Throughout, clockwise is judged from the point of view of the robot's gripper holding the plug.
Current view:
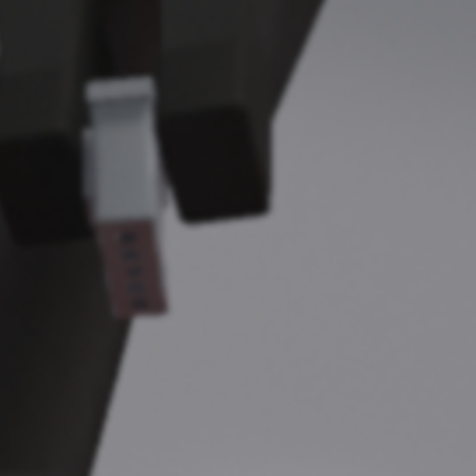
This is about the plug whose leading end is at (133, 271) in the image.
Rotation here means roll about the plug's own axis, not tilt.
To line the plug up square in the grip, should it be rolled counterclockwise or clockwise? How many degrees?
Clockwise, 8°
